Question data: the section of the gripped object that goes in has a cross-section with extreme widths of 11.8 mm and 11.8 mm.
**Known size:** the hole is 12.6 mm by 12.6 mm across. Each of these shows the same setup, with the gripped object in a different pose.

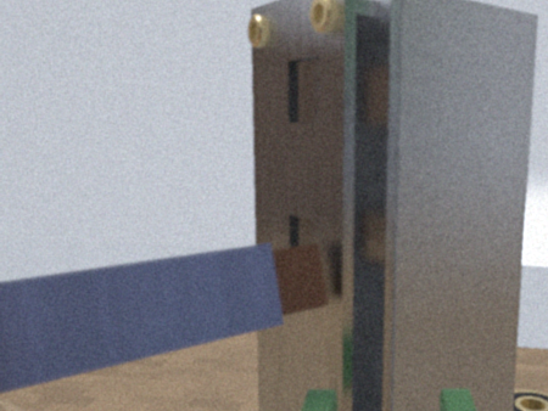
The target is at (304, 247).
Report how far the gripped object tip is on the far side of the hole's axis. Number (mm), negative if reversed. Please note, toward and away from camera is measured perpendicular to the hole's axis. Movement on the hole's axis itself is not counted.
-7.3
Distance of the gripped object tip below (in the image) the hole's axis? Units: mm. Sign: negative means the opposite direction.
5.8
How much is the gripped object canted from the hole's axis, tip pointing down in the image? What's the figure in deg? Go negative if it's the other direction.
-2
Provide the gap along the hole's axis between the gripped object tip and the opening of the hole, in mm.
3.9 mm

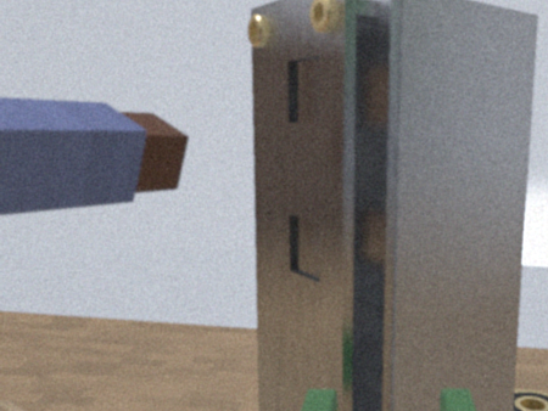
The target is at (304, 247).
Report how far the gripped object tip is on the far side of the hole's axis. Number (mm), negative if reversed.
15.0
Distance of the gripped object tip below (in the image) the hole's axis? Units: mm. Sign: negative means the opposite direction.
-21.7
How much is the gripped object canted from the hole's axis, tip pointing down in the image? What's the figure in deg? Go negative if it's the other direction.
-2
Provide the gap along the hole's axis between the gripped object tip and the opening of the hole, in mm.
21.7 mm

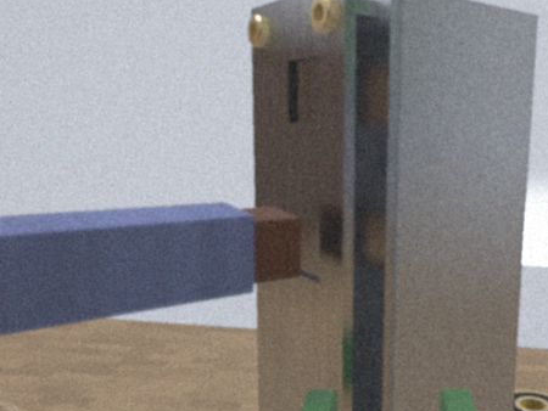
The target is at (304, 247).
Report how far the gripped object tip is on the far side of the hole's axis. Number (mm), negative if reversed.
-3.2
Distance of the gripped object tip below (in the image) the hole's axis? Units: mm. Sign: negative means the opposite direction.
-1.9
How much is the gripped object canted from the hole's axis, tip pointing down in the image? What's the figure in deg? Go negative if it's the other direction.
0
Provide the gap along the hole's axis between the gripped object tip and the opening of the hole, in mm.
5.4 mm
